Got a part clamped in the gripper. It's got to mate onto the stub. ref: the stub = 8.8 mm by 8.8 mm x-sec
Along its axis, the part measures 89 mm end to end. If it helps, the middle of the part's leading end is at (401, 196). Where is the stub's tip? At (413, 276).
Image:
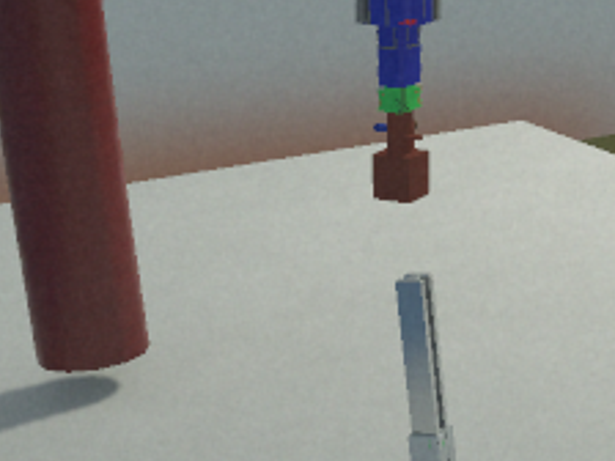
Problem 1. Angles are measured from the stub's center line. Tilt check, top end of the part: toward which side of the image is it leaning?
Right
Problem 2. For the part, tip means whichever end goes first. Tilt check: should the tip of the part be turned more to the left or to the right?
right
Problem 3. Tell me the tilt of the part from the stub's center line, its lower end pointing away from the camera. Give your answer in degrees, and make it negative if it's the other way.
2
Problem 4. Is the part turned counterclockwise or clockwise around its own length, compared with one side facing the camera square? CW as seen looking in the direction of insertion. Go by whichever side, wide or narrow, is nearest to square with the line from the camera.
clockwise
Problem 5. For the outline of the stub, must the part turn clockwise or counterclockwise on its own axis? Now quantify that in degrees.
Can't tell exactly from this view: probably between 18 degrees clockwise and 12 degrees counterclockwise. A closer look or another angle would help.
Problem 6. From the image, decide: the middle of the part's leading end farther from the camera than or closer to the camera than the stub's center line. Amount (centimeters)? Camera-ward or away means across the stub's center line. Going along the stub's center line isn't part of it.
Unclear from this view: probably between 0.0 cm and 1.3 cm farther. I'd look again from closer, or from another side.
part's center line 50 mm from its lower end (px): (399, 38)
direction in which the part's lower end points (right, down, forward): [-0.04, 0.96, 0.28]
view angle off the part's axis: 75 degrees
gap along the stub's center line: 2.6 cm
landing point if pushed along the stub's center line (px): (409, 274)
